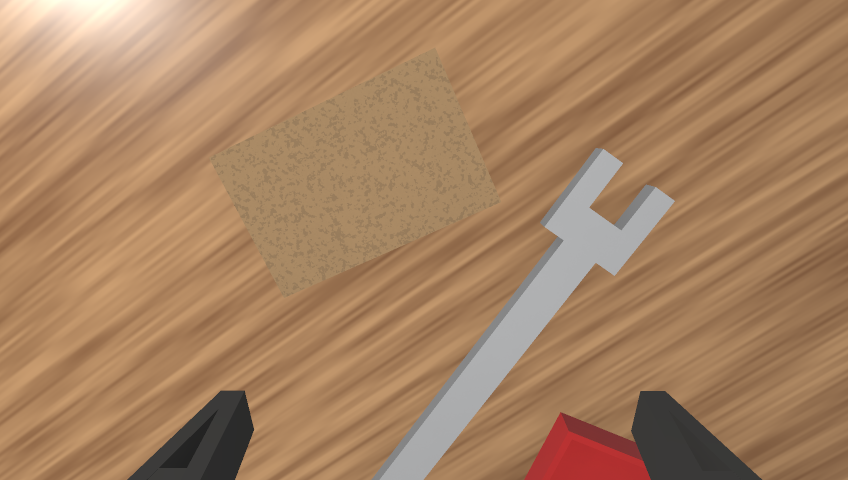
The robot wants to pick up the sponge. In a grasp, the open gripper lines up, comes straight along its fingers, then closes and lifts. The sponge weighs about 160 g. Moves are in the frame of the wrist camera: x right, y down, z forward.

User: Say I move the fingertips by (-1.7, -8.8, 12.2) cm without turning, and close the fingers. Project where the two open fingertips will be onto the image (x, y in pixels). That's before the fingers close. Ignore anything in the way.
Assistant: (305, 123) and (483, 121)

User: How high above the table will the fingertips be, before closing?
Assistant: 0.6 cm

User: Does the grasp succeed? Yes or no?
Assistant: No

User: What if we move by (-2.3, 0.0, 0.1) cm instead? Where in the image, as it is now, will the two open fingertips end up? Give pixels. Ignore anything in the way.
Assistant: (141, 409) and (523, 410)

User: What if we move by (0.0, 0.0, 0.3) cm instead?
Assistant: (254, 405) and (628, 406)
